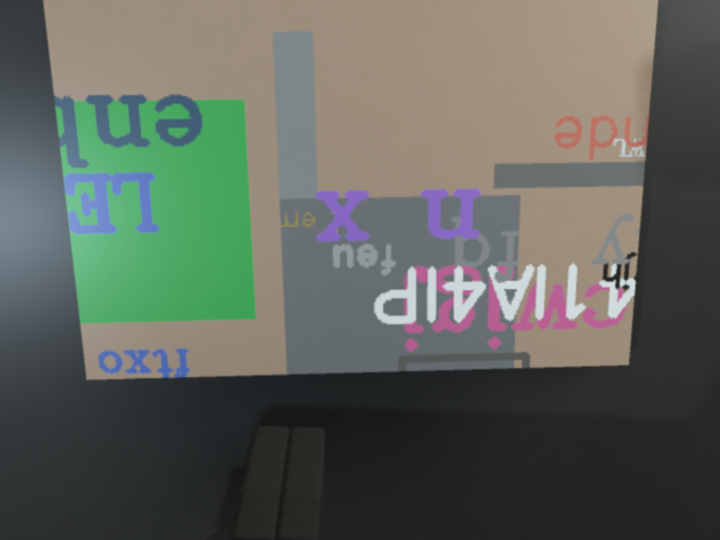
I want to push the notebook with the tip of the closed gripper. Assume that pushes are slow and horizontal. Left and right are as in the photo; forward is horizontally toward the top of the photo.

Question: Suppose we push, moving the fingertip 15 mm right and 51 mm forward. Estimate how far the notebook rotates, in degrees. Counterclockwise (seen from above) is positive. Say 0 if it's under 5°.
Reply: 0

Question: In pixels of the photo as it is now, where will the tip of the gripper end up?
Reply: [347, 250]

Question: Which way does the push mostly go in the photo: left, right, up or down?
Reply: up
